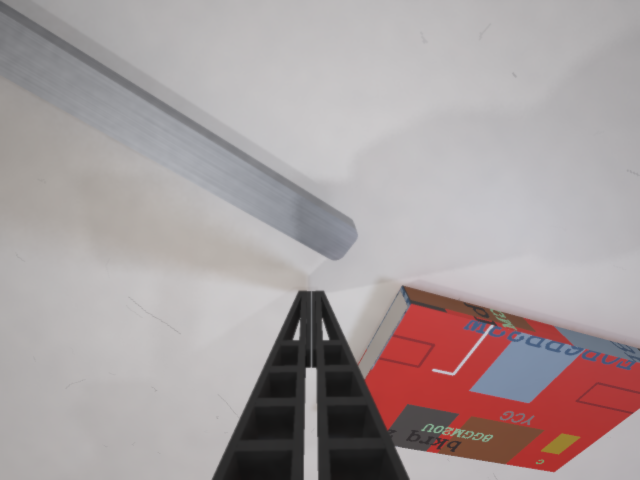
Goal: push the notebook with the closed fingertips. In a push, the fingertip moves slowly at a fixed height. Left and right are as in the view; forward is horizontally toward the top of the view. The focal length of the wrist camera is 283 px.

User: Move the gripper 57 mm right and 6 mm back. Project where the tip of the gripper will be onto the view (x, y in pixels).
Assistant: (453, 309)

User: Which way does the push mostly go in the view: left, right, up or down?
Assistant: right

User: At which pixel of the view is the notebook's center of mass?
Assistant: (491, 395)

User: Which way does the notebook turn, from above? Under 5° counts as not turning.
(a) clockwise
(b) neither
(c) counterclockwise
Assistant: a

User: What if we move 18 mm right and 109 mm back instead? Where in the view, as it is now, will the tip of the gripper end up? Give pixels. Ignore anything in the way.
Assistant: (346, 451)
